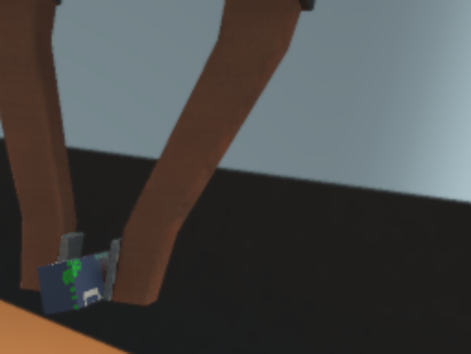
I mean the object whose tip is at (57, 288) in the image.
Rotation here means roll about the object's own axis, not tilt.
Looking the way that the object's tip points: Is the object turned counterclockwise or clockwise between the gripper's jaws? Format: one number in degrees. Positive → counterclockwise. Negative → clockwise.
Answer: -18
